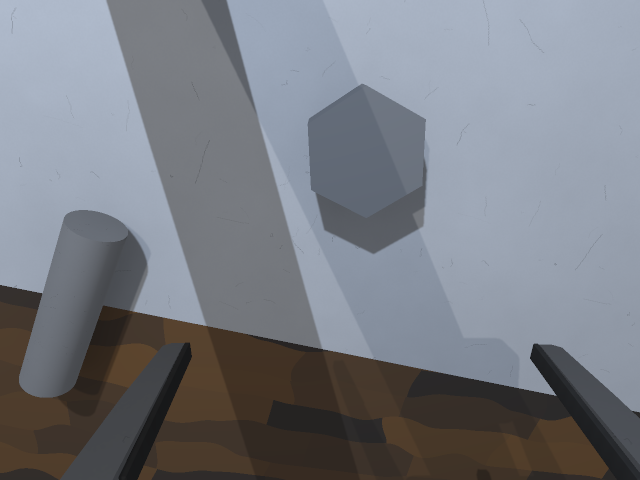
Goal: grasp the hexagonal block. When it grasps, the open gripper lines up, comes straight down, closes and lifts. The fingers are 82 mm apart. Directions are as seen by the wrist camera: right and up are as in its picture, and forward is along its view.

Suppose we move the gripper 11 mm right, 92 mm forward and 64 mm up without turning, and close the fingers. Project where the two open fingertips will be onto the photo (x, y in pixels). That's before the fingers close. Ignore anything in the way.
(277, 158) and (454, 159)

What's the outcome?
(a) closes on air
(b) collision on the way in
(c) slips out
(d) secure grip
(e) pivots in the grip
d

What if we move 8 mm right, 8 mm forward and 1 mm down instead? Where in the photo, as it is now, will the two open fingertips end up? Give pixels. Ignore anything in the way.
(229, 346) and (545, 347)
